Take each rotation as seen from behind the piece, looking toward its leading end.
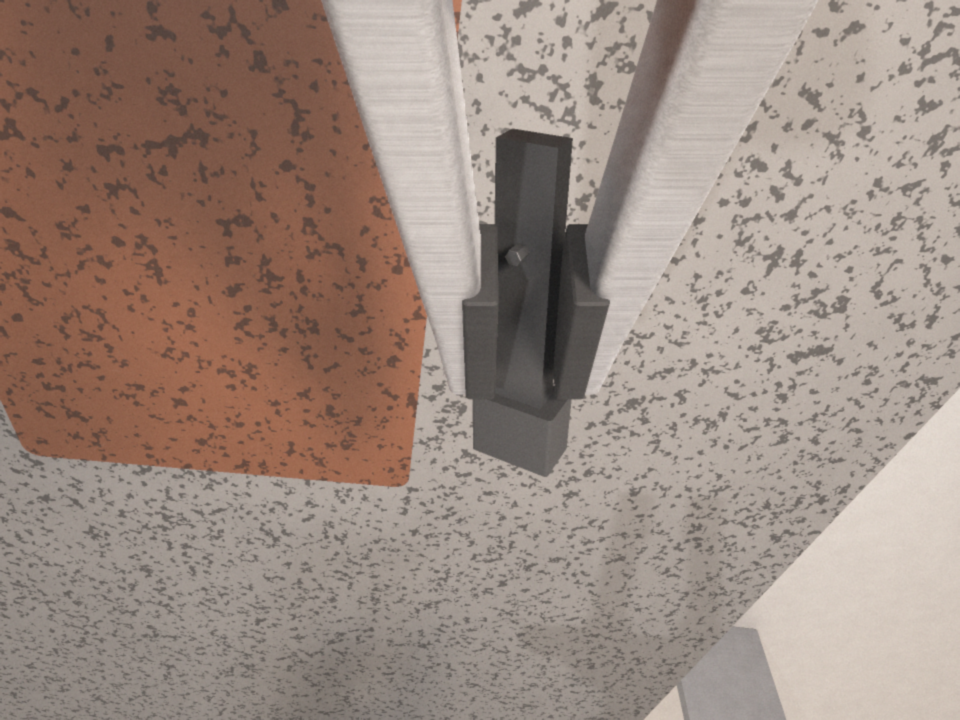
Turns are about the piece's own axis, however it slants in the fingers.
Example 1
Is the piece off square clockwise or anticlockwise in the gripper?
Clockwise
